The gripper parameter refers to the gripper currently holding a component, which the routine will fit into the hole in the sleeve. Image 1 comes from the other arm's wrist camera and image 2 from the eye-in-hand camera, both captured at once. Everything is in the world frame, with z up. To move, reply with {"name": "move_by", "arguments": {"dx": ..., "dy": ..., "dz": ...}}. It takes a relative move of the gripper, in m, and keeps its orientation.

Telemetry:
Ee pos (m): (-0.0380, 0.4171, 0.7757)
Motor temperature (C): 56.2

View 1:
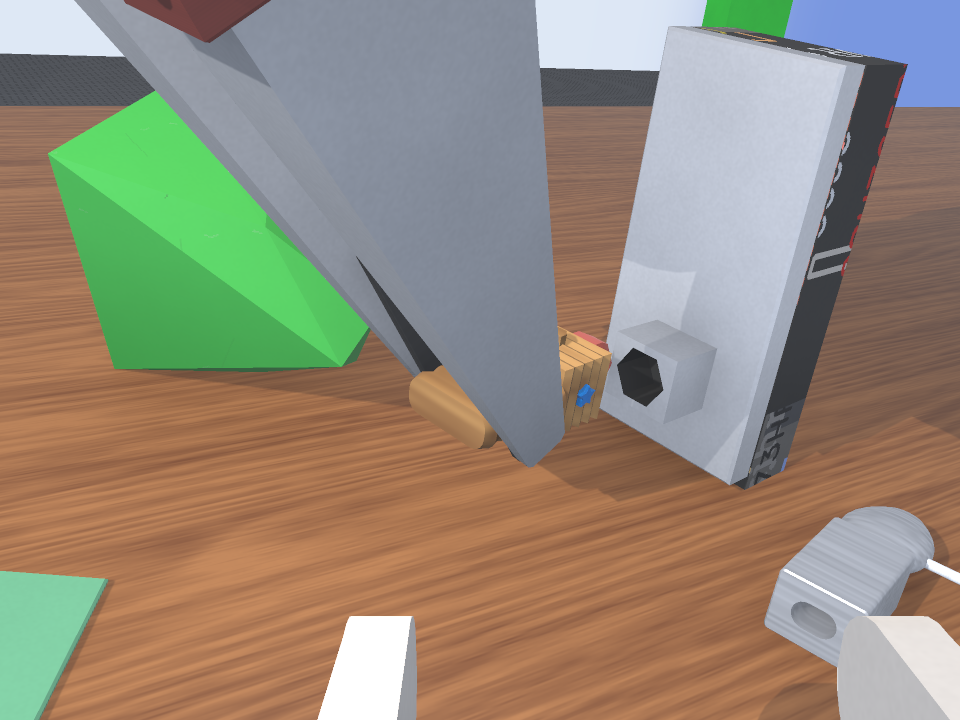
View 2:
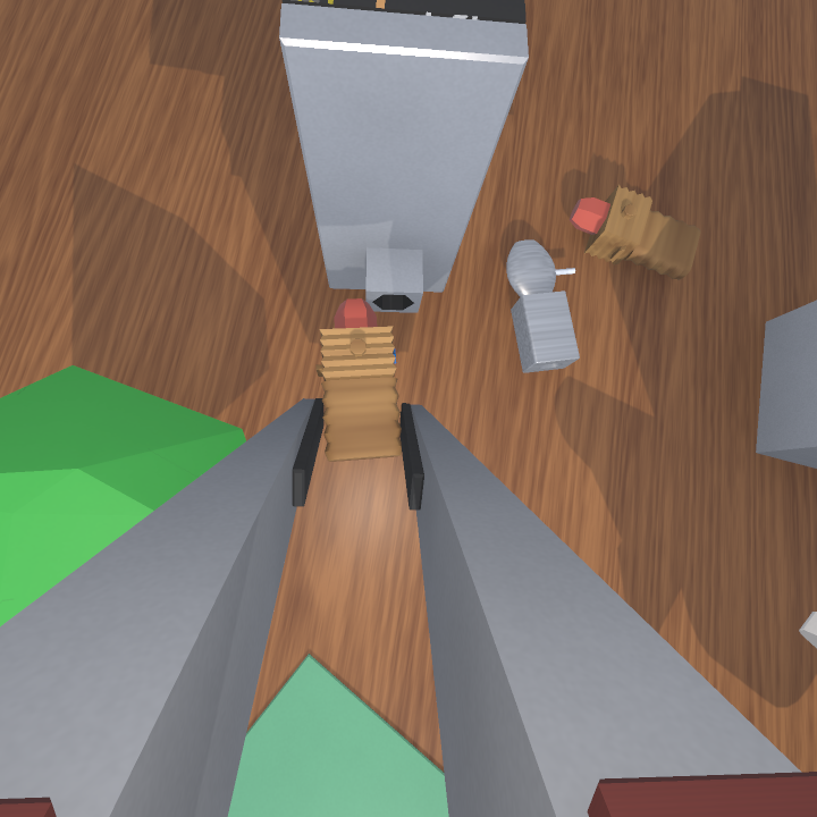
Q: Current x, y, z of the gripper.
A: (-0.0380, 0.4171, 0.7757)
